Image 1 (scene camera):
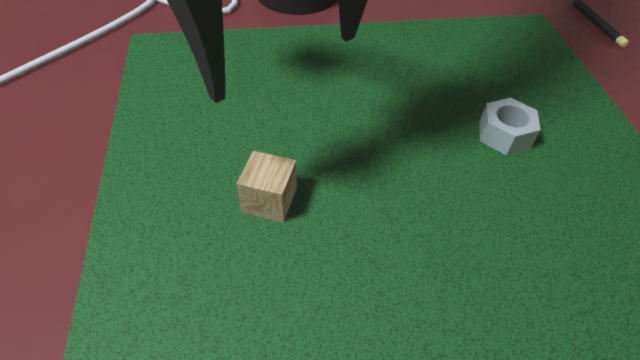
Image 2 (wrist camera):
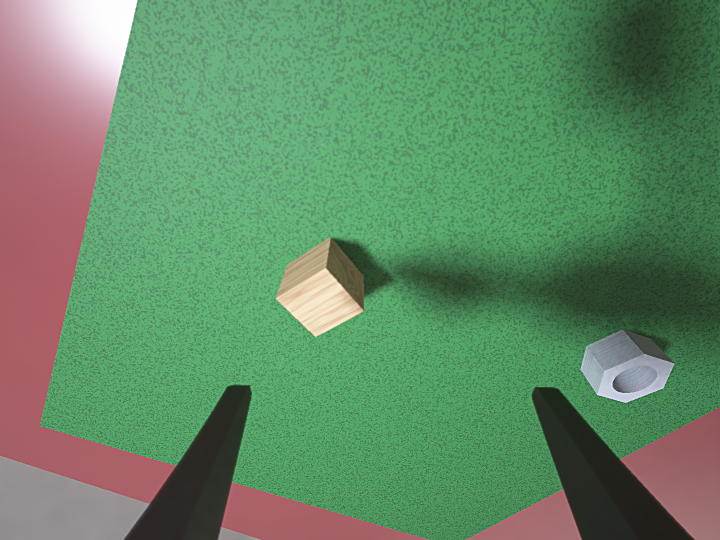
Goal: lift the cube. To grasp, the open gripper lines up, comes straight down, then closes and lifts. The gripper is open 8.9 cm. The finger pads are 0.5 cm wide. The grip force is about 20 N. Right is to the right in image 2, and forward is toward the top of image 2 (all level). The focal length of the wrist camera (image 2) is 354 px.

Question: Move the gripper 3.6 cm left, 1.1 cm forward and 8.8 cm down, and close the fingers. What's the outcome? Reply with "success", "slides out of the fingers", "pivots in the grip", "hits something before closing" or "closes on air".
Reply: slides out of the fingers

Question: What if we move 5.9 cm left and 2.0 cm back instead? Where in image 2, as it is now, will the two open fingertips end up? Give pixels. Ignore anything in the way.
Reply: (91, 425) and (347, 427)

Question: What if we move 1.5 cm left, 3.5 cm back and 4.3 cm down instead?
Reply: (255, 361) and (444, 362)

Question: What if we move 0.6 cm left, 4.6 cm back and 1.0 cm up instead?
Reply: (249, 494) and (494, 496)

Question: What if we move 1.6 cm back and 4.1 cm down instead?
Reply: (282, 335) and (485, 336)

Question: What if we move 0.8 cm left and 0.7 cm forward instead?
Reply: (219, 372) and (512, 374)

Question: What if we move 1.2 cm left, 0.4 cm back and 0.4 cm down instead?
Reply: (220, 386) and (487, 388)

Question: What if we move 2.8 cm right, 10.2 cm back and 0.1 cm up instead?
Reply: (345, 531) and (534, 533)

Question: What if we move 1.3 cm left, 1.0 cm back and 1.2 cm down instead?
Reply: (229, 378) and (476, 380)
